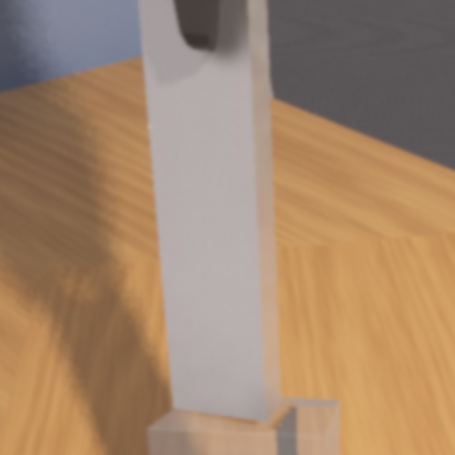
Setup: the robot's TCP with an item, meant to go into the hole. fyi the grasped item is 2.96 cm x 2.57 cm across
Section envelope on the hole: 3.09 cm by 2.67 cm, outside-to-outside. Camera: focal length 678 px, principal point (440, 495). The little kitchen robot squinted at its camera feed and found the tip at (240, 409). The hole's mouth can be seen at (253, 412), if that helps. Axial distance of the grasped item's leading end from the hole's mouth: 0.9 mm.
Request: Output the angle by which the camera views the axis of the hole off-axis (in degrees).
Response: 75°

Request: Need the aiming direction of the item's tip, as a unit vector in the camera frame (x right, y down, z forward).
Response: [-0.04, 0.95, 0.31]

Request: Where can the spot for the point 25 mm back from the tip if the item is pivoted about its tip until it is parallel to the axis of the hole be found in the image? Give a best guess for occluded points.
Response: (236, 311)

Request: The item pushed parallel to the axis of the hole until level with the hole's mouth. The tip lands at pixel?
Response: (241, 412)

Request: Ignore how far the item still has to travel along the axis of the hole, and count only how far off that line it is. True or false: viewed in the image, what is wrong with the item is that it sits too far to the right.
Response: False

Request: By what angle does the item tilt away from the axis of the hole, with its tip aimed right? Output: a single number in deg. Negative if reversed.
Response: 0

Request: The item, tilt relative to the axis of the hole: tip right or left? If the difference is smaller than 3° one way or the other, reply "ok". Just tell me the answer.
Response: ok

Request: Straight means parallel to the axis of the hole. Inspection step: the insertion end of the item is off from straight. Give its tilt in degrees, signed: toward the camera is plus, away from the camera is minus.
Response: 4°

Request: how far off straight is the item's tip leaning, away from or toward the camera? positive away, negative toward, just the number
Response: -4°
